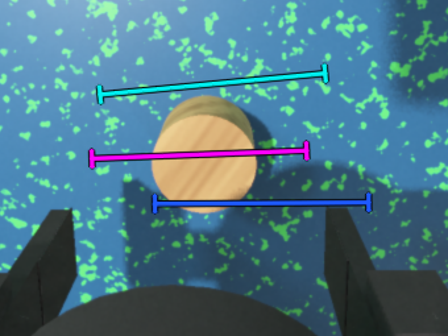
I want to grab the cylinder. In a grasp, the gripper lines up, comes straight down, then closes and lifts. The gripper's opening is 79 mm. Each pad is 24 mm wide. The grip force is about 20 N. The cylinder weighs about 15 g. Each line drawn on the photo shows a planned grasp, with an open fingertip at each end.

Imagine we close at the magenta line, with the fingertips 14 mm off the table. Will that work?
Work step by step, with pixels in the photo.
Open fingertips: (91, 158) and (306, 150)
Way in: clear.
The fingers overlap it by 10 mm from their tips.
Width at the pads: 35 mm
Once gripped, the pads press on it head-on.
Weight: about 15 g
Center of mass: (205, 151), 0 mm horizontally from the middle of where it's gripped
The pads can hold that.
Answer: Yes
